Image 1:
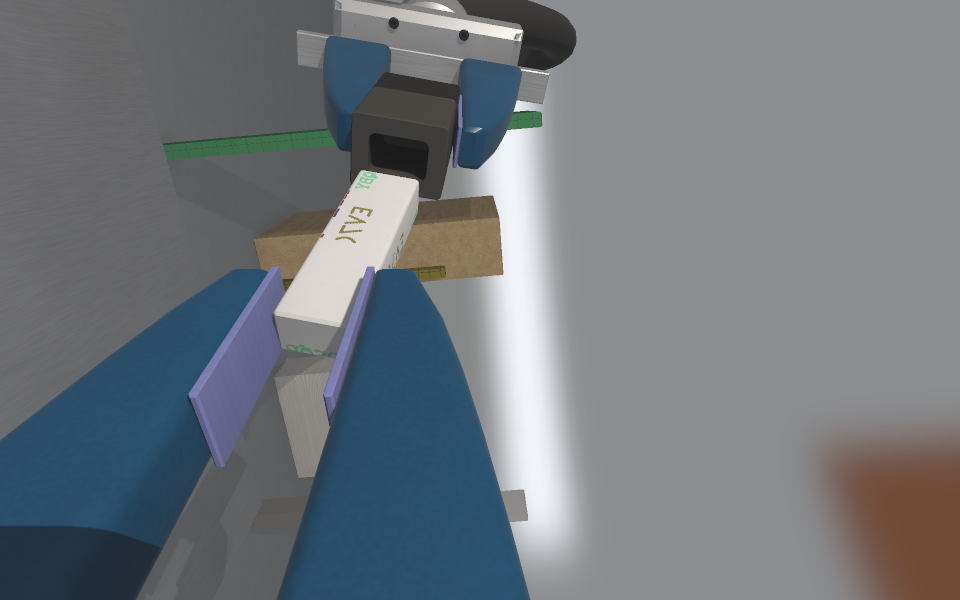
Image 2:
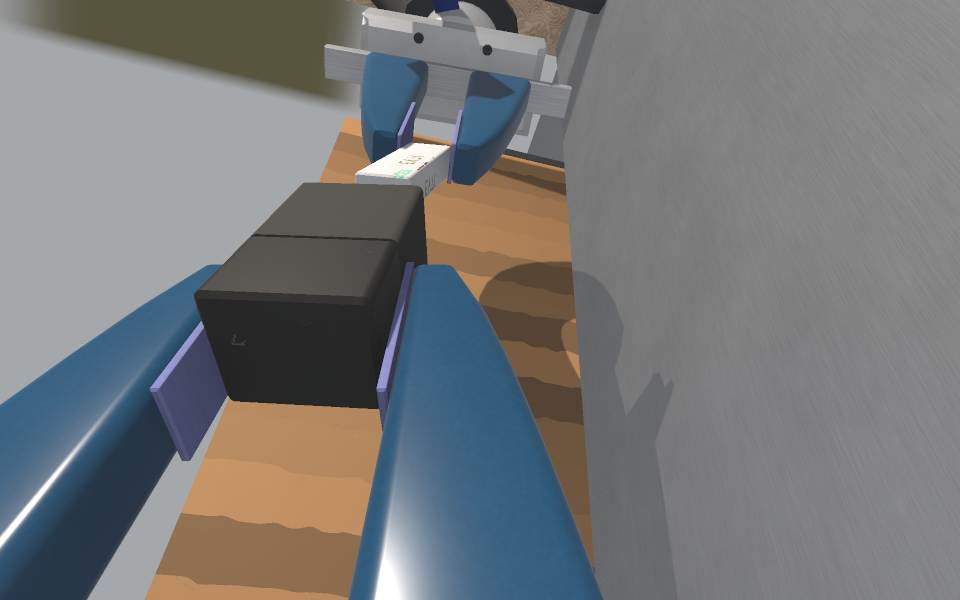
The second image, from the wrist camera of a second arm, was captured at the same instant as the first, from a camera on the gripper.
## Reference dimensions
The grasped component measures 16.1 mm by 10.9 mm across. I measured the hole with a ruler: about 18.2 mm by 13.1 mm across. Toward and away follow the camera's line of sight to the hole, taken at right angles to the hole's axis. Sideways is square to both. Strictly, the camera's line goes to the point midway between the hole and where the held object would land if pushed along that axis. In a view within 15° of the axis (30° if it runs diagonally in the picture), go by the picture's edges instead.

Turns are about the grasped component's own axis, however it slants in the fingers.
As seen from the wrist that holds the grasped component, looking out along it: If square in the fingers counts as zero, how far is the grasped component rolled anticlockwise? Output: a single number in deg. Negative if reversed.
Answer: -6
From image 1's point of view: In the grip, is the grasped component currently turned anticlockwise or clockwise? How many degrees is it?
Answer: Clockwise, 6°
